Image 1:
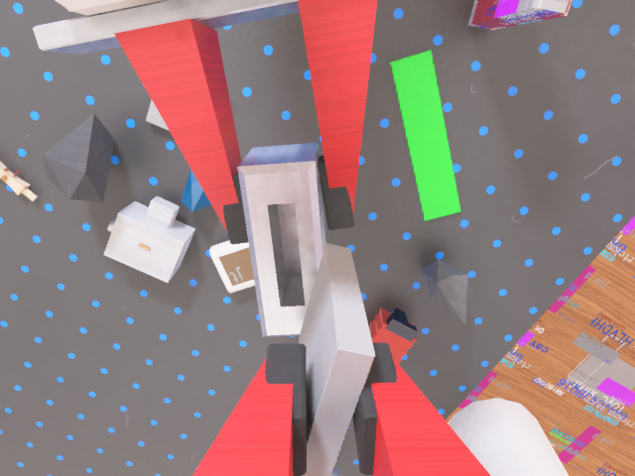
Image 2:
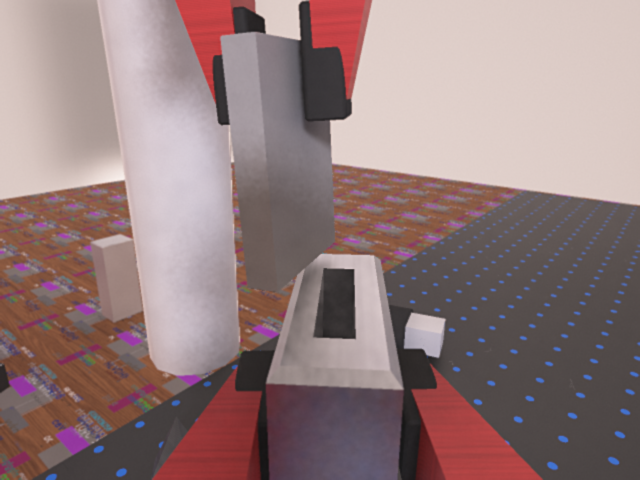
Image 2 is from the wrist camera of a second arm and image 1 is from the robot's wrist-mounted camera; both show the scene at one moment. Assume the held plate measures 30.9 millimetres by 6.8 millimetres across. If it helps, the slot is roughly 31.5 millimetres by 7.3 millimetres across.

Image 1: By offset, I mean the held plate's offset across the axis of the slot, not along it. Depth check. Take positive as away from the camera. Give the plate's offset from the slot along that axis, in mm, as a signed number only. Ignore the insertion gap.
+8.6
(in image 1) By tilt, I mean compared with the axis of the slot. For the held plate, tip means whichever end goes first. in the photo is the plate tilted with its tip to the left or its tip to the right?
left
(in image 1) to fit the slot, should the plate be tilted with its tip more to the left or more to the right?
right
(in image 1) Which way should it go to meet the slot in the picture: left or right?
Left
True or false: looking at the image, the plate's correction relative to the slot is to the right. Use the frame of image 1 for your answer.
False
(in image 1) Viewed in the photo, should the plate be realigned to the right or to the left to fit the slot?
Left
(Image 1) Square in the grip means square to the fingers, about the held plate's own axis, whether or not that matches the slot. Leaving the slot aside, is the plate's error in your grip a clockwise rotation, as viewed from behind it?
Yes
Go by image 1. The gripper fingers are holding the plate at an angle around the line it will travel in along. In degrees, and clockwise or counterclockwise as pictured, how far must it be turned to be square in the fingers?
14 degrees, counterclockwise
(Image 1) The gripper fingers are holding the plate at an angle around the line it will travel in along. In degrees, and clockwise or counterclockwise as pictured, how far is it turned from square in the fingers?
14 degrees, clockwise
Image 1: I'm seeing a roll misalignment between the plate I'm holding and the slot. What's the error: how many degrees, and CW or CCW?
19° CW
